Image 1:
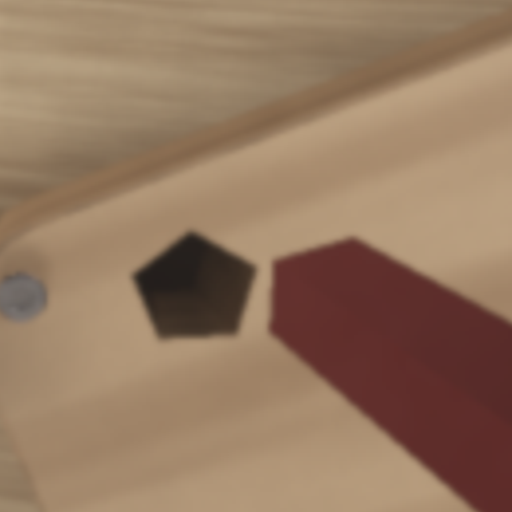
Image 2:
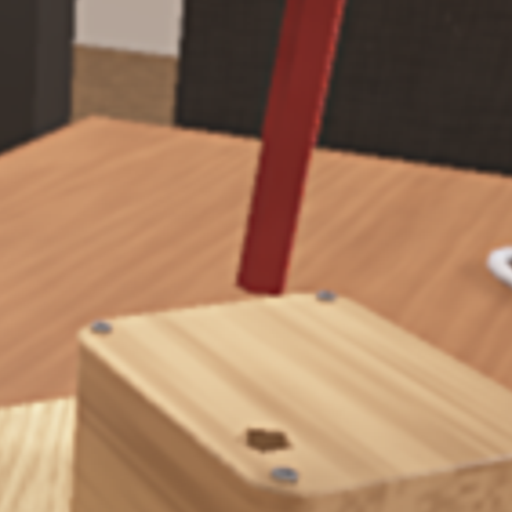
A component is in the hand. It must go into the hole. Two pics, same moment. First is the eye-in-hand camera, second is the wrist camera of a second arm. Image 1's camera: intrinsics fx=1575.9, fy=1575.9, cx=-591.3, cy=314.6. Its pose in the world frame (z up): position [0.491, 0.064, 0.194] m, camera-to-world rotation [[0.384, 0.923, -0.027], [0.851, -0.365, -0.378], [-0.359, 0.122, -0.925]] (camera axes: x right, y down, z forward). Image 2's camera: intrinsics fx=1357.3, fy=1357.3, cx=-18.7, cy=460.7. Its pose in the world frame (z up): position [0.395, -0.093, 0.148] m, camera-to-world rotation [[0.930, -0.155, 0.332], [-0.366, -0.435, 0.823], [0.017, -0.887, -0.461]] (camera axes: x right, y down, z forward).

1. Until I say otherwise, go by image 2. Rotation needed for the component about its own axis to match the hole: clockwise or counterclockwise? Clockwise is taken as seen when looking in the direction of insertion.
counterclockwise

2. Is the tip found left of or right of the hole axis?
left

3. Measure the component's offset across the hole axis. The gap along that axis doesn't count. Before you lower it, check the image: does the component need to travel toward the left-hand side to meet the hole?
No

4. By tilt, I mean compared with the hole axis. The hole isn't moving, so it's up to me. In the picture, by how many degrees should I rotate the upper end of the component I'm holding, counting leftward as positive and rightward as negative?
4°

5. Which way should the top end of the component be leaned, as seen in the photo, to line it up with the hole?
Left

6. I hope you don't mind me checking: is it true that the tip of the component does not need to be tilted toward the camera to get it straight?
Yes

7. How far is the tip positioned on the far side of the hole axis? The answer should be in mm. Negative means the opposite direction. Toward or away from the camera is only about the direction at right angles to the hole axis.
5.2

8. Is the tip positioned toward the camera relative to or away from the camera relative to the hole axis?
away
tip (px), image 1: (327, 295)
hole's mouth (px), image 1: (194, 289)
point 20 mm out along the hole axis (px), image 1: (223, 320)
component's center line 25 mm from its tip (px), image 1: (470, 395)
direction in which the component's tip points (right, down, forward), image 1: [0.25, -0.22, 0.94]
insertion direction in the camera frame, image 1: [0.36, -0.12, 0.93]
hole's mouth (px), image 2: (264, 440)
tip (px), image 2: (261, 290)
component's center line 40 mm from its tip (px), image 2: (312, 25)
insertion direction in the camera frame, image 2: [-0.02, 0.89, 0.46]
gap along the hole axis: 23.2 mm
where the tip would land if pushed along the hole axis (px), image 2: (245, 424)
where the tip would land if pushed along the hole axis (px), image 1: (275, 263)
